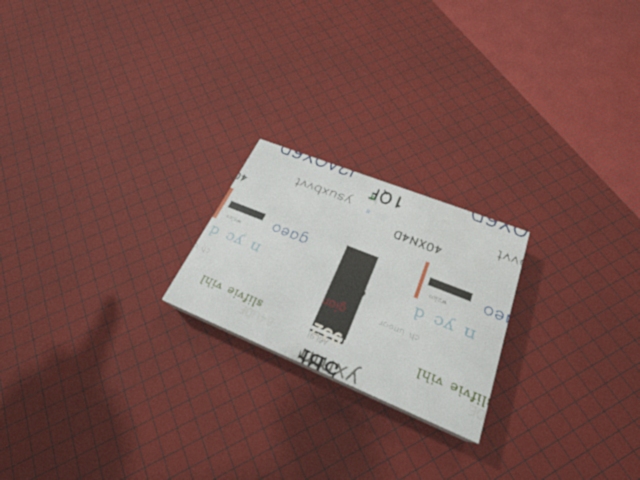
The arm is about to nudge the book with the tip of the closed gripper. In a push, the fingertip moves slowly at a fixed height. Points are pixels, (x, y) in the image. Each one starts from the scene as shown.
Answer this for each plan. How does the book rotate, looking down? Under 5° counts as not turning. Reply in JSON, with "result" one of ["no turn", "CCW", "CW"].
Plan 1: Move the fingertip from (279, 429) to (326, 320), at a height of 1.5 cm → {"result": "no turn"}
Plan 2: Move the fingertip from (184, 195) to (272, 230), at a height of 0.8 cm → {"result": "no turn"}
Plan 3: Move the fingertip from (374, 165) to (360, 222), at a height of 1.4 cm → {"result": "no turn"}
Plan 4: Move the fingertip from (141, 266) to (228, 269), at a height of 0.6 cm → {"result": "no turn"}
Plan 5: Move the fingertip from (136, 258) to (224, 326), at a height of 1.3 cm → {"result": "CCW"}
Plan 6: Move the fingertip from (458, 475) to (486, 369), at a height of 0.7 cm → {"result": "CCW"}
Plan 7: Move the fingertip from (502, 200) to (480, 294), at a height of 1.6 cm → {"result": "CW"}
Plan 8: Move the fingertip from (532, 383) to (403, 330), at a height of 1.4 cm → {"result": "CW"}
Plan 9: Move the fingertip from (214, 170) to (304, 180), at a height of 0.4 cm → {"result": "CW"}
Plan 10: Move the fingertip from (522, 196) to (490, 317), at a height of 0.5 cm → {"result": "CW"}
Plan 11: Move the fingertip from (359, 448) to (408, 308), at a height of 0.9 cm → {"result": "CCW"}
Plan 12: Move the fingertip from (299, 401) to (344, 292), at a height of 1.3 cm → {"result": "no turn"}
